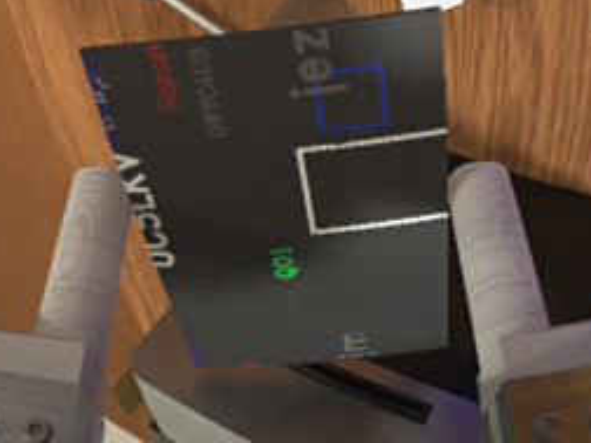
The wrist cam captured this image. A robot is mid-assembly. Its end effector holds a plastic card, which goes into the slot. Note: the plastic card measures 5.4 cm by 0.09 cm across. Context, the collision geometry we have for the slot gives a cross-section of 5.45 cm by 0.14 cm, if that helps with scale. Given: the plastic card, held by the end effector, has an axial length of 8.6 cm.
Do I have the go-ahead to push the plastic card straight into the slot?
No. Swing the plastic card's tail end 8 deg to the right and 8 deg toward the viewer, pivoting on its tip. Roll it 30 deg clockwise, as seen from its tail end. Move the plastic card 2.2 mm to the left and 1.1 mm away from the viewer. Then slide it straight in.

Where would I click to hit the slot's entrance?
[311, 363]

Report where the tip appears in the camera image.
[321, 360]

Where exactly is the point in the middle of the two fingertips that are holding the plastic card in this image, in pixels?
[290, 185]

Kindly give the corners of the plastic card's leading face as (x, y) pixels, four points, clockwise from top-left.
[204, 365], [440, 344], [440, 348], [203, 368]

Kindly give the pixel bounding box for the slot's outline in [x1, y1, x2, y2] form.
[208, 311, 421, 411]

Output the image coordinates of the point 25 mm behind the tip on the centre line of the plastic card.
[307, 294]

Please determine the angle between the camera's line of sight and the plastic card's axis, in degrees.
33

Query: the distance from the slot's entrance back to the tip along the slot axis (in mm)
4.2

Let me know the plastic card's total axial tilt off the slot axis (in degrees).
12
